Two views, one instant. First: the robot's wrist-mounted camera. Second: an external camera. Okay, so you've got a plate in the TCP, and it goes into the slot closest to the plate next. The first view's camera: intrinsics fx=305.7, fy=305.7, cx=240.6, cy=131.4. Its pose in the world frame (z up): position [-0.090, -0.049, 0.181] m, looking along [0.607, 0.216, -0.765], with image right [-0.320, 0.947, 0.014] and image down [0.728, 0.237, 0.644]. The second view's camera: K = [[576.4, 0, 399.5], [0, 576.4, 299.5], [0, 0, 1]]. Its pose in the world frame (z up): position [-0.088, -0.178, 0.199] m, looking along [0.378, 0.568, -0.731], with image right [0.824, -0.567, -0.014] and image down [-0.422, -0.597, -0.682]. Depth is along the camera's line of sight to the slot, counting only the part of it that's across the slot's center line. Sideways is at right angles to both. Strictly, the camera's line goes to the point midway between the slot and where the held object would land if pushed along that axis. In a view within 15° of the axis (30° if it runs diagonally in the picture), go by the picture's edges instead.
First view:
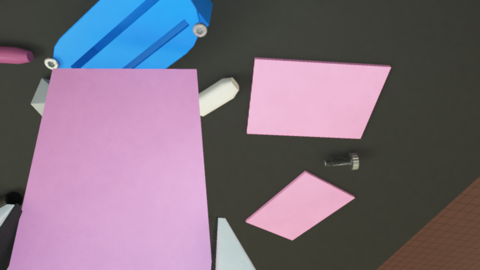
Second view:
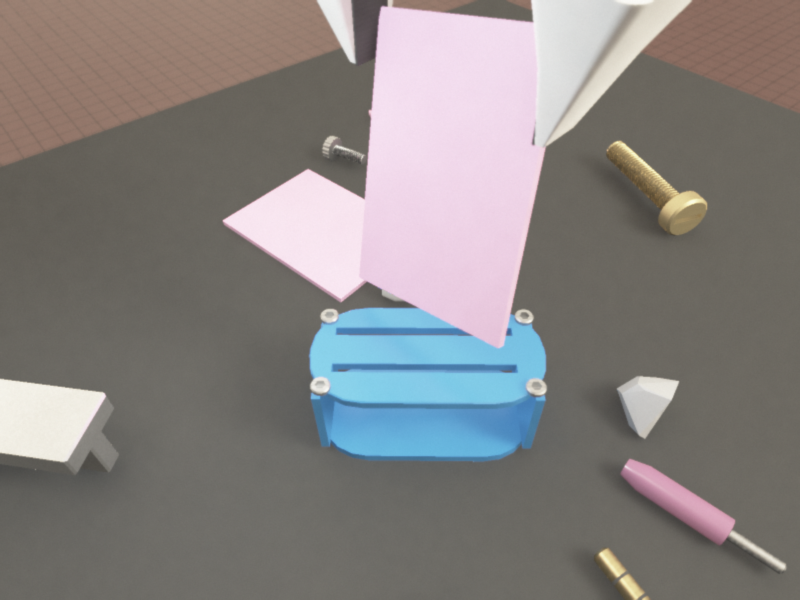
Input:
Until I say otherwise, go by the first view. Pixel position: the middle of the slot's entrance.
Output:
[139, 59]
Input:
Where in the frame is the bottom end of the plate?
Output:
[128, 70]
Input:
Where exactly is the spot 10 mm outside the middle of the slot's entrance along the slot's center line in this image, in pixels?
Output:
[134, 68]
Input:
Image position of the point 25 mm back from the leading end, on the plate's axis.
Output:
[125, 115]
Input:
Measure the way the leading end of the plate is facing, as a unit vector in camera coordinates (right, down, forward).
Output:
[-0.13, -0.86, 0.49]
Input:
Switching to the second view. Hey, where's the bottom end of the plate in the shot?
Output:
[424, 308]
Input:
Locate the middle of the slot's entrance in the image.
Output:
[423, 331]
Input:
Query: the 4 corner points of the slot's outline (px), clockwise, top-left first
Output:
[336, 327], [511, 328], [512, 336], [335, 335]
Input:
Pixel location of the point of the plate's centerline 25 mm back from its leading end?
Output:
[434, 239]
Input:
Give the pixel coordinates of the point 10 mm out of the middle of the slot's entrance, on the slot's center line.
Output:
[424, 313]
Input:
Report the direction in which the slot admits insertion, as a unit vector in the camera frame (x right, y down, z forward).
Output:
[0.01, 0.68, 0.73]
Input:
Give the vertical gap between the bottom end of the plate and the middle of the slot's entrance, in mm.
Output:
15
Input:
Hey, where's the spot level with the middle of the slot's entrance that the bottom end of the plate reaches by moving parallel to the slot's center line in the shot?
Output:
[423, 336]
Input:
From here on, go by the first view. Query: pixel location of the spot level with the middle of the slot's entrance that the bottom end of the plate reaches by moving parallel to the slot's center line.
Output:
[136, 55]
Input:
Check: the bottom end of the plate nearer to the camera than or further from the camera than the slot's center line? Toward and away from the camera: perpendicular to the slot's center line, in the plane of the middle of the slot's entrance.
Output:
Nearer
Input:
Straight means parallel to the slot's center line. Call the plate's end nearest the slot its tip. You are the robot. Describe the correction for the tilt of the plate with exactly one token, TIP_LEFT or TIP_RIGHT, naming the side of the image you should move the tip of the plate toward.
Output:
TIP_RIGHT
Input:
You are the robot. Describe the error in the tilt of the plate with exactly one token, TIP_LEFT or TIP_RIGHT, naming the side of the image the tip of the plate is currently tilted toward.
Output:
TIP_LEFT
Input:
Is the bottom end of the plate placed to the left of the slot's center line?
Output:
Yes
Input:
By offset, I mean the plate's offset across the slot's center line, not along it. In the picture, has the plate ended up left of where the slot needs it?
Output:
Yes
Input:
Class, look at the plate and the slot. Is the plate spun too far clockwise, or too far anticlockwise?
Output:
clockwise
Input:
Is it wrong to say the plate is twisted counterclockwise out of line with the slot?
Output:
Yes
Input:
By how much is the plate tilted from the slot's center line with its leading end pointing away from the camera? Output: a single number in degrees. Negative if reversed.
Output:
-13.2
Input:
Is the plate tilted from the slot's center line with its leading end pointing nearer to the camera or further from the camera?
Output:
Nearer
